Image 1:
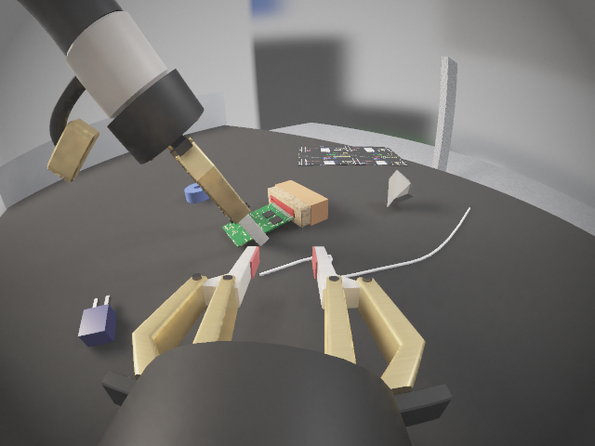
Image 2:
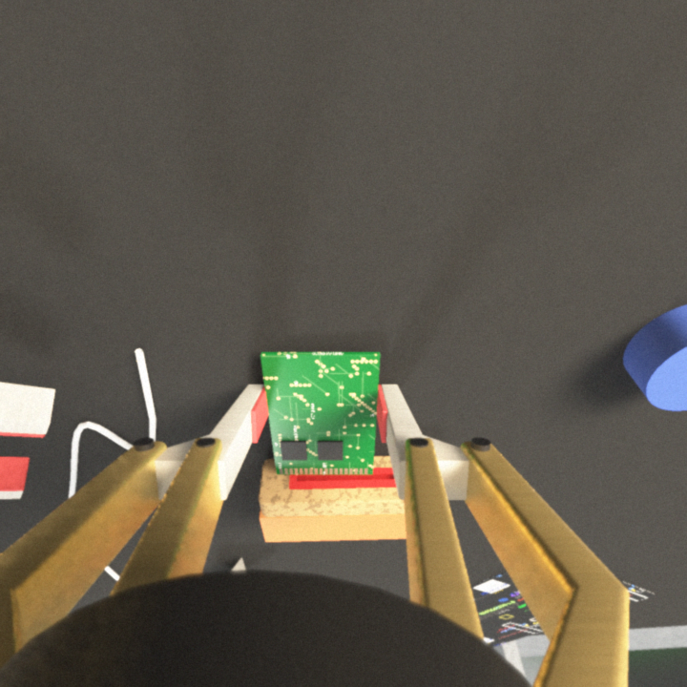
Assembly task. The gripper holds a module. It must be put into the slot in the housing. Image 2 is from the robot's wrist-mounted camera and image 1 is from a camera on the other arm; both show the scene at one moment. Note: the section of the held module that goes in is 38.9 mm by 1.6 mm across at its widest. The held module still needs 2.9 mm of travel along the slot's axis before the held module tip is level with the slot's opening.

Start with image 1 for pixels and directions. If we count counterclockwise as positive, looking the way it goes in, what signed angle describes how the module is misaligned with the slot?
-1.5°
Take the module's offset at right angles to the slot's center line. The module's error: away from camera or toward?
Toward the camera.
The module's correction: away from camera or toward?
Away from the camera.
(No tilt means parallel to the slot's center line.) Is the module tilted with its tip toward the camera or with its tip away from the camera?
It's tilted 3.5° with its tip toward the camera.
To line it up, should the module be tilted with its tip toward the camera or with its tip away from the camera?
Tilt it 3.5° with its tip away from the camera.
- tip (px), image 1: [283, 209]
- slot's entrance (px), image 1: [281, 205]
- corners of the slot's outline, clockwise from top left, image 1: [271, 198], [291, 212], [291, 214], [271, 200]
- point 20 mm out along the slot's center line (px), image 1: [264, 211]
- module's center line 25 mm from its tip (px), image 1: [261, 220]
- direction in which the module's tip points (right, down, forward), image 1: [0.81, -0.43, 0.40]
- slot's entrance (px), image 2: [345, 477]
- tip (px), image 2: [324, 473]
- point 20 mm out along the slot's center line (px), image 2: [346, 448]
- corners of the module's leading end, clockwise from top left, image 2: [277, 471], [372, 471], [372, 475], [276, 475]
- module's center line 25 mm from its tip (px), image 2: [323, 429]
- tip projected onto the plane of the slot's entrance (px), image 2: [325, 477]
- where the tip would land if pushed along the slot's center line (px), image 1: [285, 209]
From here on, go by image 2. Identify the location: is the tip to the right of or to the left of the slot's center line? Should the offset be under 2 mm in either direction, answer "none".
left
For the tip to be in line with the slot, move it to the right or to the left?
right
